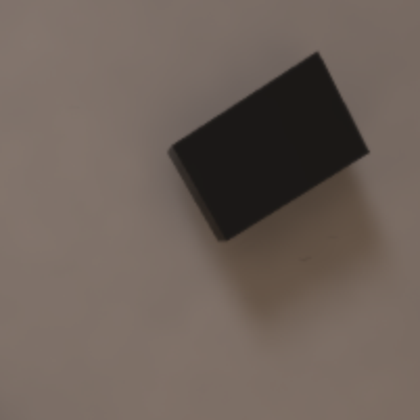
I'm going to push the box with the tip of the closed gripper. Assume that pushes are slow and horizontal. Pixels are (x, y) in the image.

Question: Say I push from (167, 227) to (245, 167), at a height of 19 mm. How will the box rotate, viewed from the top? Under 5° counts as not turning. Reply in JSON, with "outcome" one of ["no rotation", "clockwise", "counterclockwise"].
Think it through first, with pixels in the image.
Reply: In the image, it goes mostly right.
The center of mass is at (264, 152). Projected to the push's height, it's at (268, 150).
The push's line passes through the center of mass.
Pushing right, through the center of mass, slides it with almost no turn.
Answer: {"outcome": "no rotation"}
